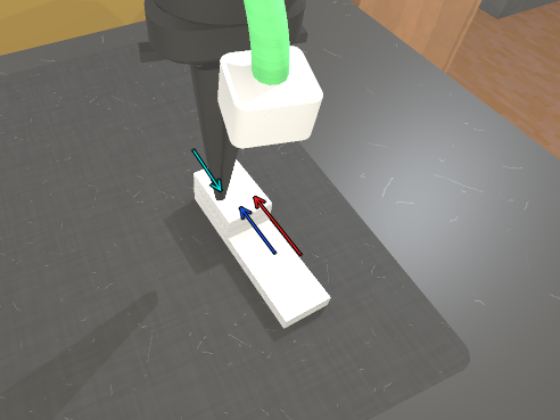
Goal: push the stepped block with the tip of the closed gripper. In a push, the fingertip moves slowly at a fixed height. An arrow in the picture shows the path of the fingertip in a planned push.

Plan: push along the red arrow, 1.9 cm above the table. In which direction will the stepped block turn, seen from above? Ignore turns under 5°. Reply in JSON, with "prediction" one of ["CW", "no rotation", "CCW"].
{"prediction": "CCW"}

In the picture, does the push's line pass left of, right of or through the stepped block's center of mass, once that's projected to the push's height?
Right of it

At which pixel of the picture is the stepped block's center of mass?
(244, 222)

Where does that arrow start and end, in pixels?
From (300, 254) to (255, 197)
